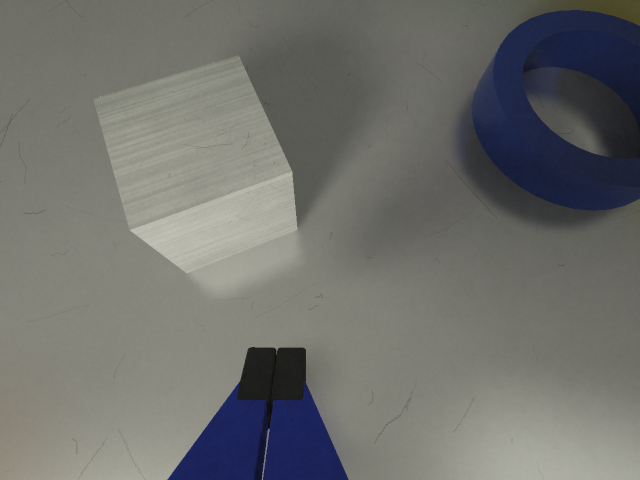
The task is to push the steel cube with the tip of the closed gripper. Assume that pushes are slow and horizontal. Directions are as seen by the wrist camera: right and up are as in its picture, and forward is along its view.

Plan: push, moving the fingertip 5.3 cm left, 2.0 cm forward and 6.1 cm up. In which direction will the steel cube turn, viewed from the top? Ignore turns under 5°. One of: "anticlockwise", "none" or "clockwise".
clockwise
